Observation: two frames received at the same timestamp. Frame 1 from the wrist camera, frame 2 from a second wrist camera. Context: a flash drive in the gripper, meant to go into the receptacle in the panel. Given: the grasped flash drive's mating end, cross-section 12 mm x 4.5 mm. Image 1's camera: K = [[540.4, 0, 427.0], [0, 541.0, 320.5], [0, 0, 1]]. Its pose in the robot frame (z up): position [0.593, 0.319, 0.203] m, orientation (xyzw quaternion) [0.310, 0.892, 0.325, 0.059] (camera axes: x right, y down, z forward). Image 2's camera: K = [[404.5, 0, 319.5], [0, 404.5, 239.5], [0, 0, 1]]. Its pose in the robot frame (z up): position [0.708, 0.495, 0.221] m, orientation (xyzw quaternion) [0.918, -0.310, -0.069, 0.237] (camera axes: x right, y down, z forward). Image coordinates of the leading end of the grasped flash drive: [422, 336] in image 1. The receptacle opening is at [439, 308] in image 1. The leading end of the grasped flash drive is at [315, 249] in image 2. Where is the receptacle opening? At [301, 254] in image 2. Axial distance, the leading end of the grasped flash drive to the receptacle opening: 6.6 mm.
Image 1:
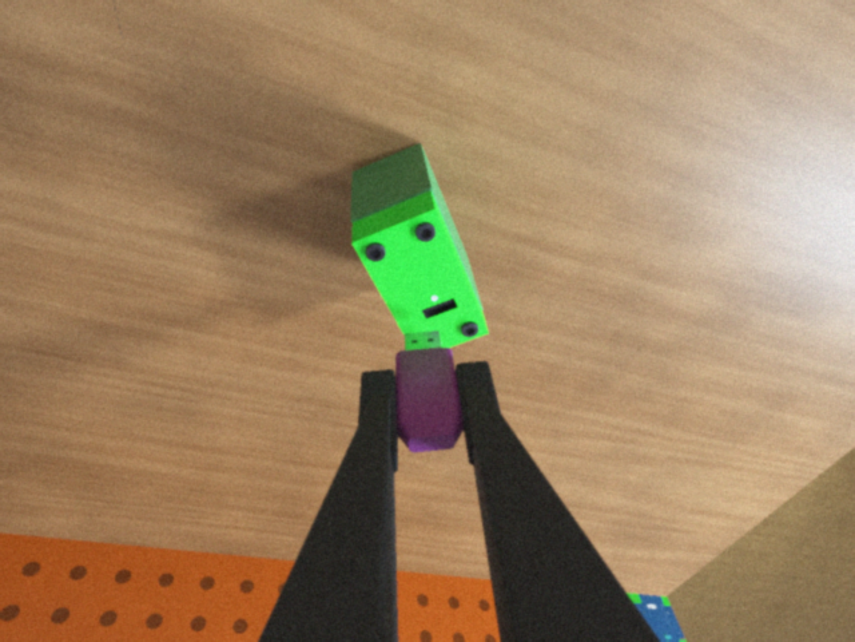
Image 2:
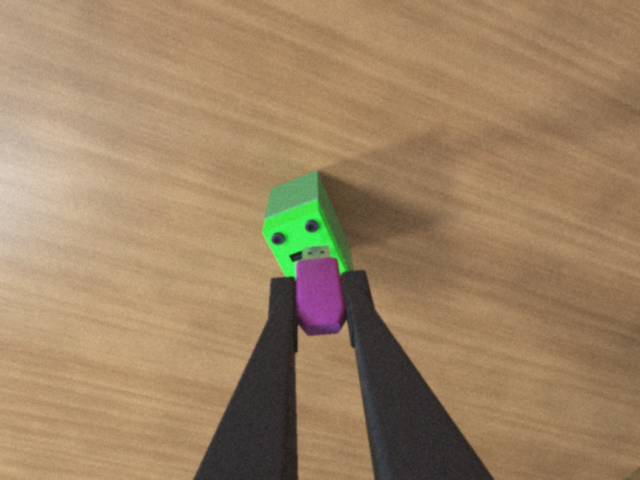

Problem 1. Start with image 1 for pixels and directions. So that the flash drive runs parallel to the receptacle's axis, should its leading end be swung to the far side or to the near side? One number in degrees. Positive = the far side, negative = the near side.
-5

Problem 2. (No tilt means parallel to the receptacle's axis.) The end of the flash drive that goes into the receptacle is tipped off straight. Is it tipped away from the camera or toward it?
away

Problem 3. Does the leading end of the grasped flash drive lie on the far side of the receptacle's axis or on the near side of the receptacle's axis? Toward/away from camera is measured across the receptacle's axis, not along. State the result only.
far side

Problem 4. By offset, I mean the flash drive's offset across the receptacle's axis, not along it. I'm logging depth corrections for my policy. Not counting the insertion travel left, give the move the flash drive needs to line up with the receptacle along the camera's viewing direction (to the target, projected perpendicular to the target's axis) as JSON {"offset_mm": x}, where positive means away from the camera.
{"offset_mm": -5.5}

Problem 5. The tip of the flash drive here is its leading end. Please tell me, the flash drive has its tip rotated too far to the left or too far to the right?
Too far to the right.

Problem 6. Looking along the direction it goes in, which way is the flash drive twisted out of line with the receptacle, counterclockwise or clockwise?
It's twisted 18° clockwise out of line.

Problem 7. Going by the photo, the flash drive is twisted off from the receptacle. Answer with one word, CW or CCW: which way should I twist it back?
CCW

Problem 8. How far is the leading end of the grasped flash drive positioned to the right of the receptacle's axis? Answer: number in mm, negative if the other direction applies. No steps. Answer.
-7.5

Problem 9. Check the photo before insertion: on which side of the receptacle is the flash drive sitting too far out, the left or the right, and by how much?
The left, 7.5 mm
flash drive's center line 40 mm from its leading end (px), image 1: [429, 418]
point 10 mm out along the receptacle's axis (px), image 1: [443, 326]
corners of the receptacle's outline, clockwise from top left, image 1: [420, 310], [454, 297], [458, 307], [425, 319]
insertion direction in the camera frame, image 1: [-0.10, -0.62, 0.78]
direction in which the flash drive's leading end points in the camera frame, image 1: [-0.06, -0.55, 0.83]
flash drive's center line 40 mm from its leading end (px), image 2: [321, 310]
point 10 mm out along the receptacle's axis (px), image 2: [301, 265]
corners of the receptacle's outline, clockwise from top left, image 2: [288, 255], [311, 246], [315, 254], [292, 262]
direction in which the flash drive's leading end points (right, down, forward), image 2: [-0.06, -0.55, 0.83]
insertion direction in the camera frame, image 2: [-0.02, -0.48, 0.88]
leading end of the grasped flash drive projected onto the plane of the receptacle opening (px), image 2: [315, 242]
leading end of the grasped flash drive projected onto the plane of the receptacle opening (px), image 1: [420, 324]

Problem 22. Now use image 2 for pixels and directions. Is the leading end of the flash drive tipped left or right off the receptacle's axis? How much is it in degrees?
left, 2°

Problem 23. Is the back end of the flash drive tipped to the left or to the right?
right

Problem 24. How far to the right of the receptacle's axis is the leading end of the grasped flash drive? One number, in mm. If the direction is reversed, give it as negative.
6.5

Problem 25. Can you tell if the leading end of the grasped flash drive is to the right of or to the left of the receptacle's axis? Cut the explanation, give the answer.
right
